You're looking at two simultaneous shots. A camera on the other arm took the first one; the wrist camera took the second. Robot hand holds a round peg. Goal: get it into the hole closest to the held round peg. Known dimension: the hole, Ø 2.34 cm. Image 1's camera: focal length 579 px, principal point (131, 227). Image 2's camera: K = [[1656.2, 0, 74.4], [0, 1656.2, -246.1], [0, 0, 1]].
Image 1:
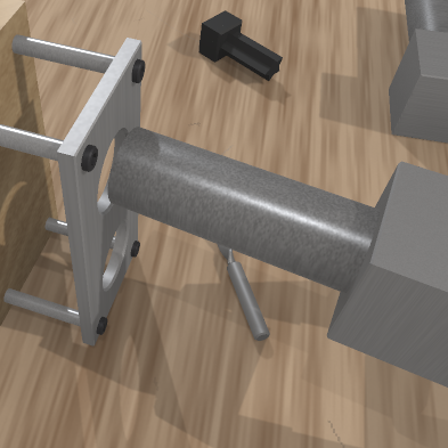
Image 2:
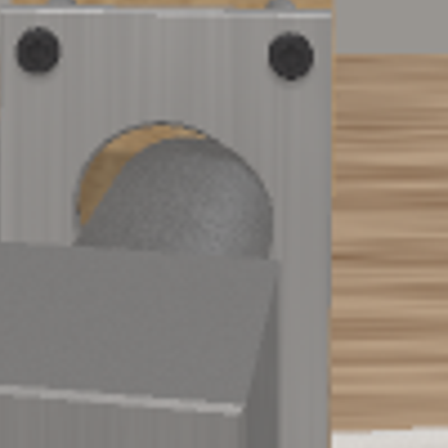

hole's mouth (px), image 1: (114, 172)
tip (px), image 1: (126, 165)
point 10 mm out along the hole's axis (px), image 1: (148, 181)
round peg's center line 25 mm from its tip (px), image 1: (210, 196)
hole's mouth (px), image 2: (162, 213)
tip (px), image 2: (189, 220)
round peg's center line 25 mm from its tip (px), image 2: (162, 282)
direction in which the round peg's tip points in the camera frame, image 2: [0.20, -0.02, 0.98]
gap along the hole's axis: 0.0023 m
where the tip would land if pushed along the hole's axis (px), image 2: (189, 215)
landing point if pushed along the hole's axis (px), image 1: (118, 163)
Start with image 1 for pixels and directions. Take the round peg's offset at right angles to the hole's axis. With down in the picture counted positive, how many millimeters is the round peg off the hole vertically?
-2.6 mm
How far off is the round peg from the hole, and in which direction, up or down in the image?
2.6 mm up
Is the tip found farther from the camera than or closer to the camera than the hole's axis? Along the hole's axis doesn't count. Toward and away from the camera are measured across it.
farther
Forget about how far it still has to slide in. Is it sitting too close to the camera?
No
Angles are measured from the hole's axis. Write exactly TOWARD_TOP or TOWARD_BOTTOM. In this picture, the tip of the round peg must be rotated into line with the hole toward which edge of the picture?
TOWARD_BOTTOM
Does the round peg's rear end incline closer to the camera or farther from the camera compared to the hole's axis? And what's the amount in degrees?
4° closer
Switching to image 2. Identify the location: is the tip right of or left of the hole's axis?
right
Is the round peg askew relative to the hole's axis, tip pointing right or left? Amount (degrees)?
6° right
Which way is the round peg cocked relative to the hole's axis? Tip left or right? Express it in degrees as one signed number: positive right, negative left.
6
